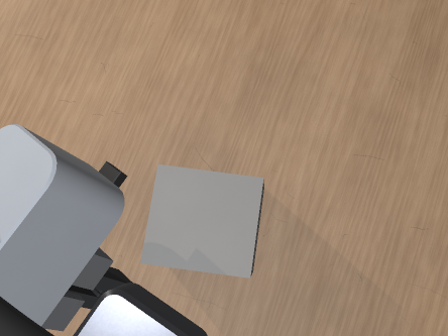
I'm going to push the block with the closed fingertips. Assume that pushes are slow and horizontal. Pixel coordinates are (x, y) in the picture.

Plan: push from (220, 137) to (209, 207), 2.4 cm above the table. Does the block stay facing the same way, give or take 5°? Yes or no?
Yes
